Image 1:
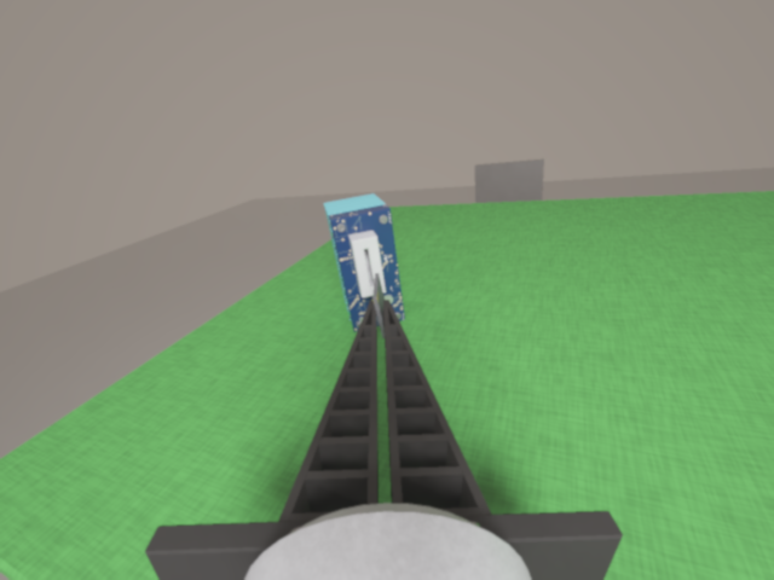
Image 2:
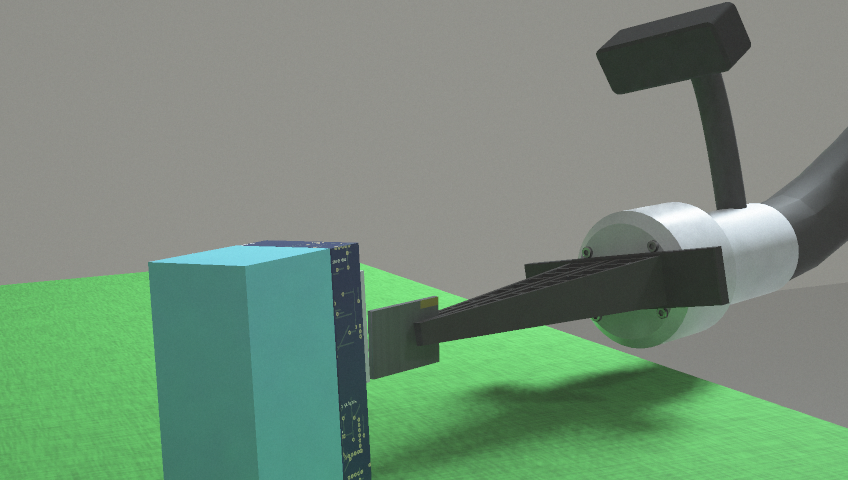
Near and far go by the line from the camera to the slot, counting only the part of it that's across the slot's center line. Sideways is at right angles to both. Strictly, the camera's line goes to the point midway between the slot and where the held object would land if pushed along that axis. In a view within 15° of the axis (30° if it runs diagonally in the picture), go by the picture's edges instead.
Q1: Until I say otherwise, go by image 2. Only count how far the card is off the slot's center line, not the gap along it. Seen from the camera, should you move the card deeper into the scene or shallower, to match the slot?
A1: Shallower
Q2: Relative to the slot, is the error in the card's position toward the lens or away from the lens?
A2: Away from the lens
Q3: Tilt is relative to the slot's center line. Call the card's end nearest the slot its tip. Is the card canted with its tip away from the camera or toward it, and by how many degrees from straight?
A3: Tip away from the camera, 13°
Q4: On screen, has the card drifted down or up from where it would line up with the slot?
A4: Down
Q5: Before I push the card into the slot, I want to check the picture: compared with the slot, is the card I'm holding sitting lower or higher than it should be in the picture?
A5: lower
